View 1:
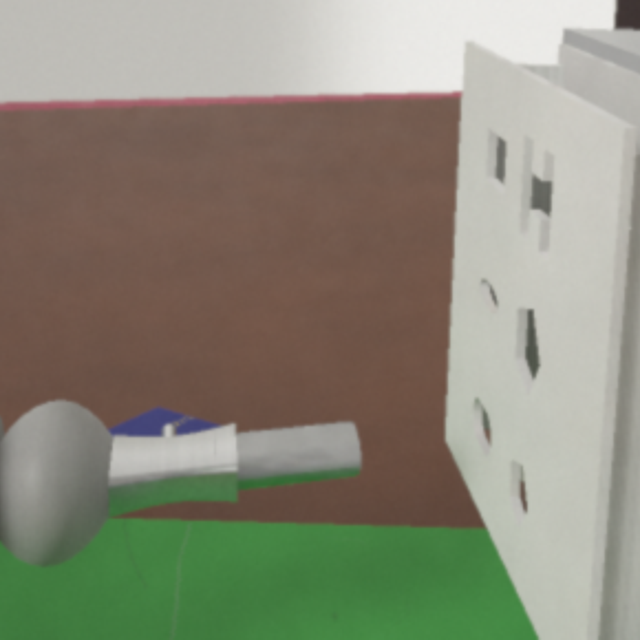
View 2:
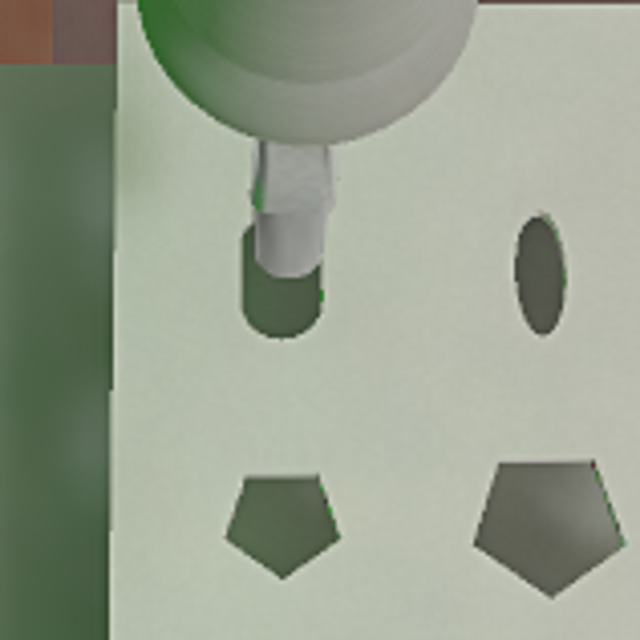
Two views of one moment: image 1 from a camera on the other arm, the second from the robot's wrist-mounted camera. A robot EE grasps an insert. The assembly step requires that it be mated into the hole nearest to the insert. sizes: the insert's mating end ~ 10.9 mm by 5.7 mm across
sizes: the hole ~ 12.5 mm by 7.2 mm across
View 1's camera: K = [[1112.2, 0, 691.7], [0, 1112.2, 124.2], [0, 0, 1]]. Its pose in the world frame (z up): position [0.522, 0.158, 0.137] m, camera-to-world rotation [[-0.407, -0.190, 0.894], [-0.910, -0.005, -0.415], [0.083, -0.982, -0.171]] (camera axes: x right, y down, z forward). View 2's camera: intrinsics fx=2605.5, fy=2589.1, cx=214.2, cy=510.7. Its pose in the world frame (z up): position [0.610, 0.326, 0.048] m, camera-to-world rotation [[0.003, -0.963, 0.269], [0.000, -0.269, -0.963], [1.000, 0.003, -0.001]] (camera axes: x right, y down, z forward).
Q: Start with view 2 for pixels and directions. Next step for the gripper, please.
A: Twist the insert 3° anticlockwise, as seen from its rear end. Move the insert 3 mm further from the camera. Then slide it straight in.
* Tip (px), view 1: (355, 448)
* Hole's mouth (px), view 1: (481, 425)
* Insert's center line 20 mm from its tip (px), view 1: (216, 463)
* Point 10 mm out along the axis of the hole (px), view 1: (420, 432)
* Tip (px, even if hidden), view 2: (289, 216)
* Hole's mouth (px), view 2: (281, 271)
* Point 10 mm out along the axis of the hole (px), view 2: (284, 229)
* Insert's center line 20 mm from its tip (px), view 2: (297, 111)
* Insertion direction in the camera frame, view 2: [0.00, 0.27, 0.96]
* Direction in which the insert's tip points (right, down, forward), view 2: [0.00, 0.27, 0.96]
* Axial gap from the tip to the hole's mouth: 21 mm
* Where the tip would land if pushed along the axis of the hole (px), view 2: (283, 306)
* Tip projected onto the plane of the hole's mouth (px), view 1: (486, 433)
